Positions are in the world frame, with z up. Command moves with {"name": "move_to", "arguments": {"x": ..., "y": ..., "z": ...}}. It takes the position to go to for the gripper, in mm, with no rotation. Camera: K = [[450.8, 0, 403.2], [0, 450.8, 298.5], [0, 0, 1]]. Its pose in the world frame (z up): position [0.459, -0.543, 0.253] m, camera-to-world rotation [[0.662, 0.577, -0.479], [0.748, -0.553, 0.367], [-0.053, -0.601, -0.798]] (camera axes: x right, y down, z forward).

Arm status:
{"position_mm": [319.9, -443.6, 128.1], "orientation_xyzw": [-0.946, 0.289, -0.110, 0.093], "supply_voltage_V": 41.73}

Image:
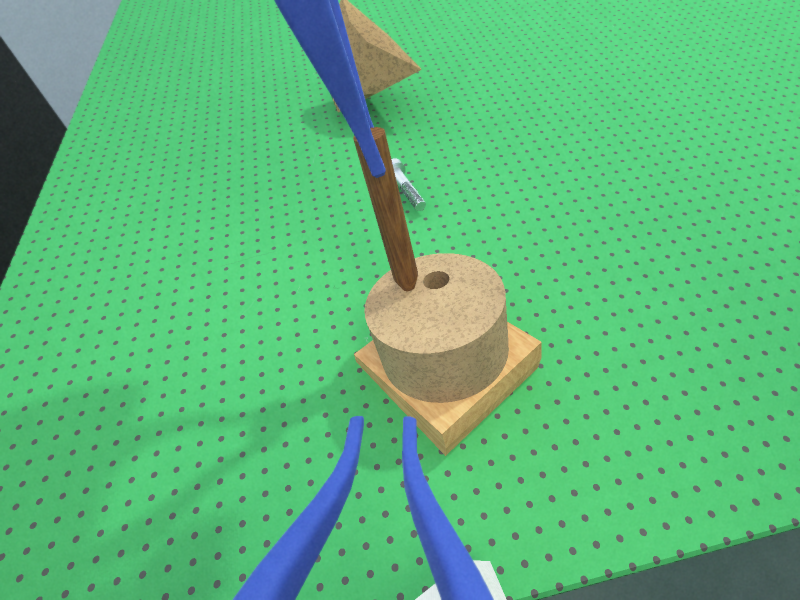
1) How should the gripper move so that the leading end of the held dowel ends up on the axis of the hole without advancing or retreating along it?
{"name": "move_to", "arguments": {"x": 328.1, "y": -430.2, "z": 129.9}}
